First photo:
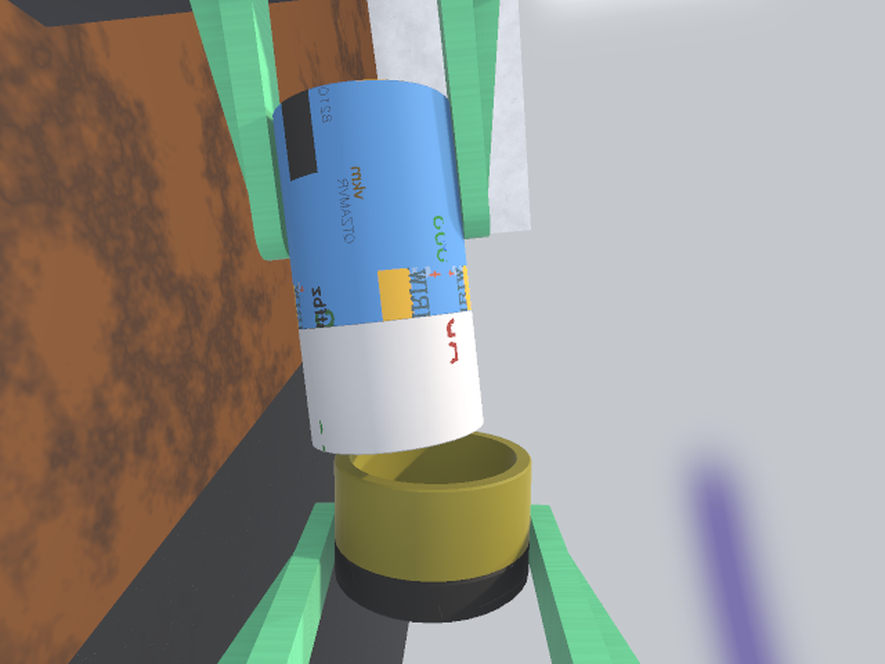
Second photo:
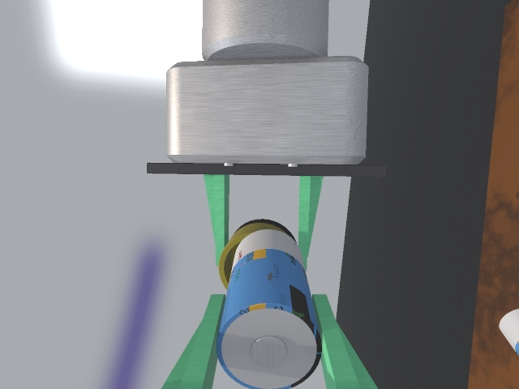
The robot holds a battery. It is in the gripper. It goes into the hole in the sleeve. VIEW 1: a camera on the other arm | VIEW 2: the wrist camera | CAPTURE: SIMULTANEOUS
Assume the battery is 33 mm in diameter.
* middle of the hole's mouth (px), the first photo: [433, 453]
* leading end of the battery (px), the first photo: [399, 431]
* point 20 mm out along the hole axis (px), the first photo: [434, 359]
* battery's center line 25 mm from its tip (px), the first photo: [384, 303]
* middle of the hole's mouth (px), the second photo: [257, 270]
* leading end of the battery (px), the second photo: [268, 260]
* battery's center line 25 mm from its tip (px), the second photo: [268, 288]
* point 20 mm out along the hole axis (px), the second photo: [250, 289]
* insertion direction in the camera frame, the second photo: [0.14, -0.21, 0.97]
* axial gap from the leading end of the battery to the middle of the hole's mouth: 7 mm
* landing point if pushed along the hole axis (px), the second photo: [269, 254]
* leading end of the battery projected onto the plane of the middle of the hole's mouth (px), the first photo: [398, 467]
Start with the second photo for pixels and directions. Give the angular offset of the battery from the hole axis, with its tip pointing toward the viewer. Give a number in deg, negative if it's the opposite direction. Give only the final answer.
0.8
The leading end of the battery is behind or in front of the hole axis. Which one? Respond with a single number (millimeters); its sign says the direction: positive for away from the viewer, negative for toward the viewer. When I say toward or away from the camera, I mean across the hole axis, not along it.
-11
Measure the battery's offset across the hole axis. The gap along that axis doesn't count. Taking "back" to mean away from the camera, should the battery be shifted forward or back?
back
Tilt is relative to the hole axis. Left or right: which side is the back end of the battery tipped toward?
Right
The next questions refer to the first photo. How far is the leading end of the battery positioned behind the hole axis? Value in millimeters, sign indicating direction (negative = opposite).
-9
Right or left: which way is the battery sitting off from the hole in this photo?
left
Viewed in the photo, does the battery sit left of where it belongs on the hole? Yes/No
Yes
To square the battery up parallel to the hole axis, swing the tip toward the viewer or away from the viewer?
away
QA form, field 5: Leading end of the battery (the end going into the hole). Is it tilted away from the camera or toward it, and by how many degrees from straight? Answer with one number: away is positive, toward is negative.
-3.2°
